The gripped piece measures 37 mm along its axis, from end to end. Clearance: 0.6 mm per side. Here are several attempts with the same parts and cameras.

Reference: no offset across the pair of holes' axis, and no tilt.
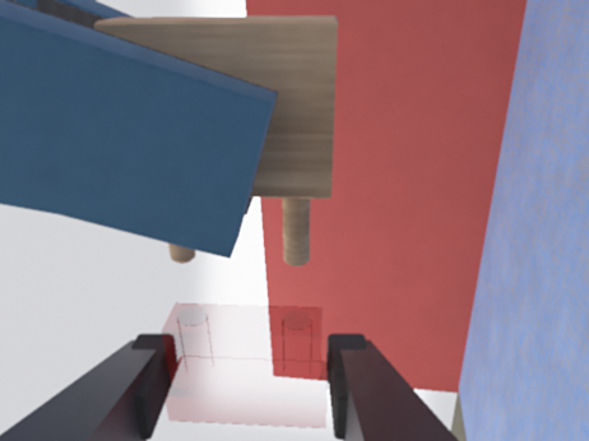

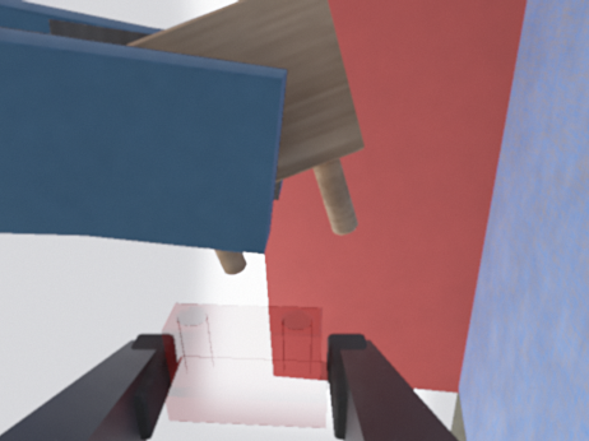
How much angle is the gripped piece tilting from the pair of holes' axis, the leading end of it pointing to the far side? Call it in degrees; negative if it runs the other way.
-3

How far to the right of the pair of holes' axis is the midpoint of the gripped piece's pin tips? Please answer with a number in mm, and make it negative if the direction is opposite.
9.2

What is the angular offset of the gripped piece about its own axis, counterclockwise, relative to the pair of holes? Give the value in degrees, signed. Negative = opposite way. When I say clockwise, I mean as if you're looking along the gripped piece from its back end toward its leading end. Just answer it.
13

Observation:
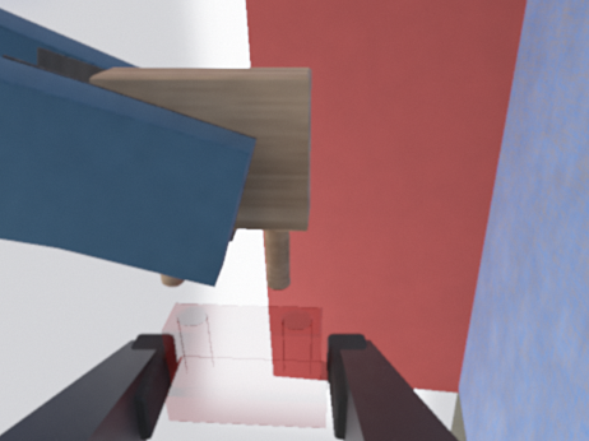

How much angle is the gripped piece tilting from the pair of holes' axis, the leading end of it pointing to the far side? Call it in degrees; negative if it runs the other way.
0

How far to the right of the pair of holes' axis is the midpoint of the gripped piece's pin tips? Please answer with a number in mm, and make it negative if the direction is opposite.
-2.9

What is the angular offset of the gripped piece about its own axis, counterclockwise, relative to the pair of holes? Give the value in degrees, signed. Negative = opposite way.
0

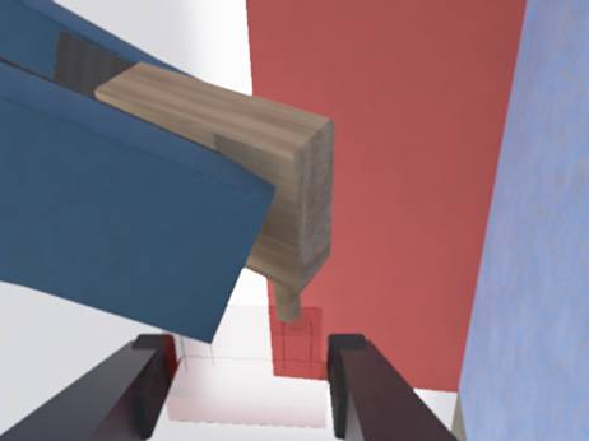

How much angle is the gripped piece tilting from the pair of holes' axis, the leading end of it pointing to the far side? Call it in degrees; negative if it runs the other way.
17

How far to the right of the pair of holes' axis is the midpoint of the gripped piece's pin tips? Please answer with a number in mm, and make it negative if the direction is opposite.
0.1

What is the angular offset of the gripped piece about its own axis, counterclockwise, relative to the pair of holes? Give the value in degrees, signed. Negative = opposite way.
-29

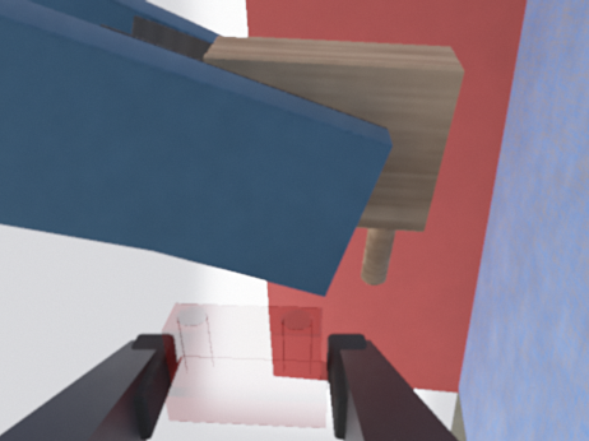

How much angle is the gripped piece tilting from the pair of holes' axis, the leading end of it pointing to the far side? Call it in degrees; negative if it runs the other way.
9

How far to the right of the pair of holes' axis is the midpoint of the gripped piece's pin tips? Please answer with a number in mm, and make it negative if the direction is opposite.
13.6

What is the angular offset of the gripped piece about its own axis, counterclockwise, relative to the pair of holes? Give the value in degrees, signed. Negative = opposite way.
0

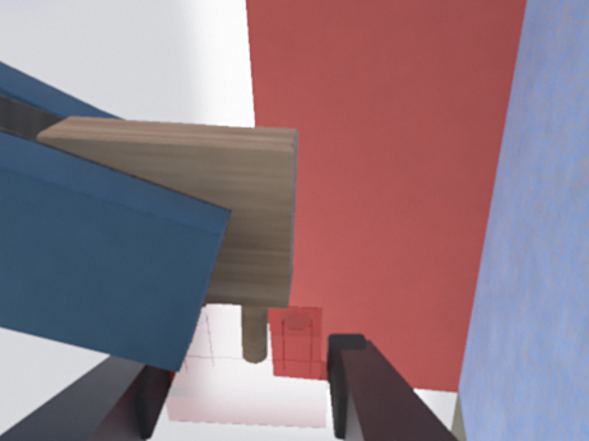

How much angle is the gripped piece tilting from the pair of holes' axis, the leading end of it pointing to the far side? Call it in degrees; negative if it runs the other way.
1

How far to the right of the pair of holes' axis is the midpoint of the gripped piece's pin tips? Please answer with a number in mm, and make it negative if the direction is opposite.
-9.3

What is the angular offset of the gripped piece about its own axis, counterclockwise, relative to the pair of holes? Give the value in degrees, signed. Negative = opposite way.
0

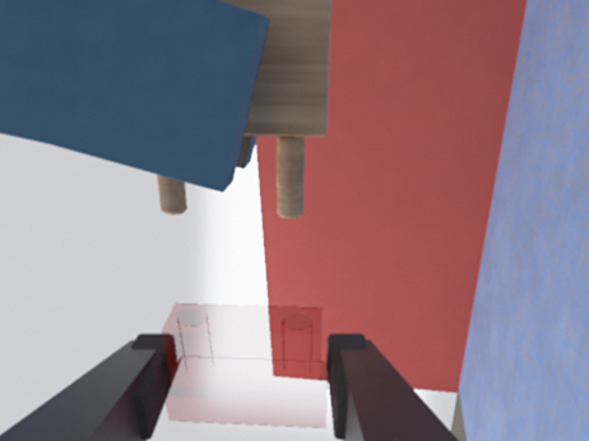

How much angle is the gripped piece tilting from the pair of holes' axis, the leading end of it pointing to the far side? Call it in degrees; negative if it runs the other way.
-8

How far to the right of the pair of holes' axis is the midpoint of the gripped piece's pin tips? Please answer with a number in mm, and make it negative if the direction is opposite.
-0.7

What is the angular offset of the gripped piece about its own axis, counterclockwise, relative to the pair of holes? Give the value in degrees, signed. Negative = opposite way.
-1

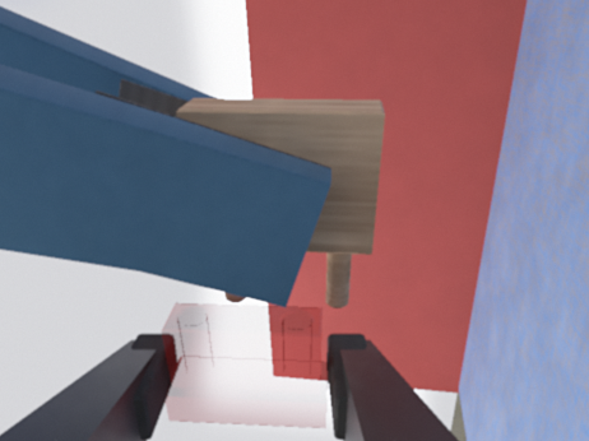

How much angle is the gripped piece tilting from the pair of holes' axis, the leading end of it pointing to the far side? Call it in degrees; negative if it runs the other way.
0

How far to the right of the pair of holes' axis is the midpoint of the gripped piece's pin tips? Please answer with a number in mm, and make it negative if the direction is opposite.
8.4

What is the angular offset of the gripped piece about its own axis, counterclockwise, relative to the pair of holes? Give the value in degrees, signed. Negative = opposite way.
-2
